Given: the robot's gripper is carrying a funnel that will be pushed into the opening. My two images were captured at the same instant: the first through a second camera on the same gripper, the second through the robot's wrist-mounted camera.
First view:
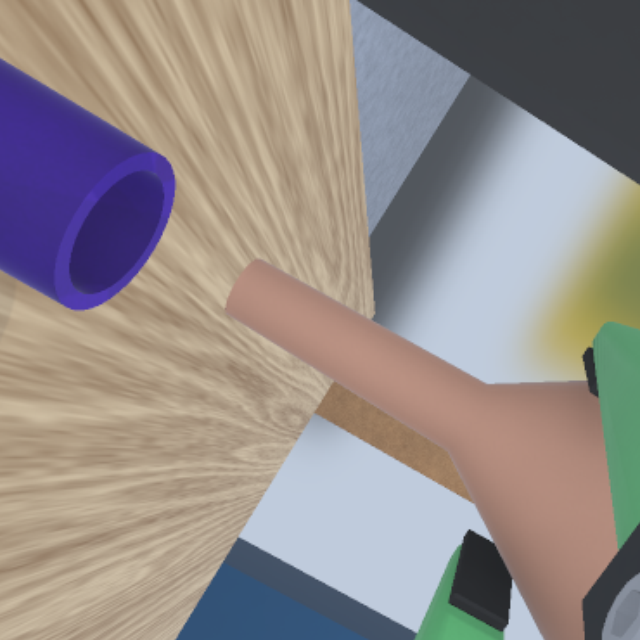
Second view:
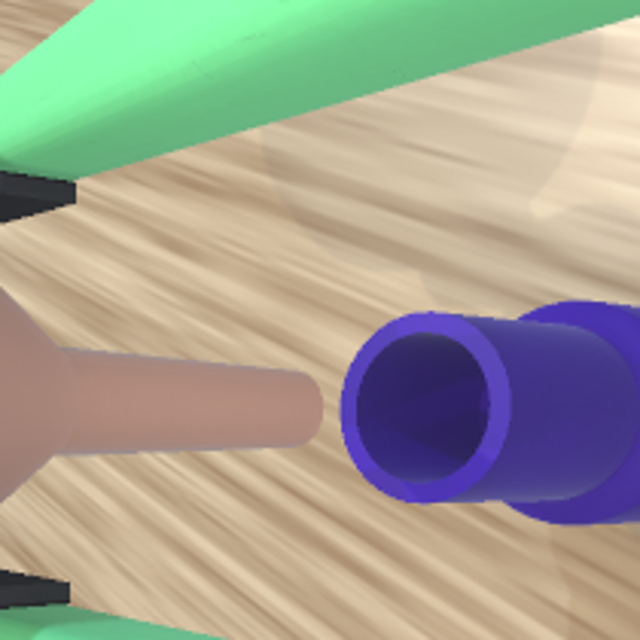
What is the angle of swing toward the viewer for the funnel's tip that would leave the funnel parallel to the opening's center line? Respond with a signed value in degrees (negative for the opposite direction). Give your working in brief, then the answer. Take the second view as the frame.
If it were straight, the funnel would be seen about 42° from end-on
It's seen about 42° from end-on
Its back end leans 42 - 42 = 0°
Answer: 0

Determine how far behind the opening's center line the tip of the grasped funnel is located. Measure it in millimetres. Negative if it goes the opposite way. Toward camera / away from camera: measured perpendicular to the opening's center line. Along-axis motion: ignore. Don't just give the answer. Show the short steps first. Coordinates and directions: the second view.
The second view: tip at (292, 409), opening at (419, 407)
The first view: tip at (244, 286), opening at (119, 233)
Let g be the gap along the axis, d the offset away from the second view's camera, and s the offset downward in the second view
s ≈ 0.8 mm
In the second view it looks 16.7 mm out along the axis: 0.59 g + 0.81 d = 16.7
In the first view it looks 19.7 mm out along the axis: 0.91 g + 0.39 d - 0.12 s = 19.7
Solving: g = 18.8 mm, d = 6.9 mm
Answer: 6.9

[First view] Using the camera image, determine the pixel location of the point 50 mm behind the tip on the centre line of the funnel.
(494, 433)

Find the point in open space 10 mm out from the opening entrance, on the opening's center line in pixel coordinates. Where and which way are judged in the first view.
(176, 266)

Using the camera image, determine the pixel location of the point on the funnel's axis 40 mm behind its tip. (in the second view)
(72, 401)

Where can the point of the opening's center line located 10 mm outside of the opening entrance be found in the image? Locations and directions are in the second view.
(373, 406)

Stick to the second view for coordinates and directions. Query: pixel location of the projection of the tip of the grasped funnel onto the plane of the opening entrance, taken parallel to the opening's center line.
(378, 412)

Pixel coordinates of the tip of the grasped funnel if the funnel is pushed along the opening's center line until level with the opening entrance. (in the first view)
(144, 228)

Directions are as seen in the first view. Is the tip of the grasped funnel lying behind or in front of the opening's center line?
Behind
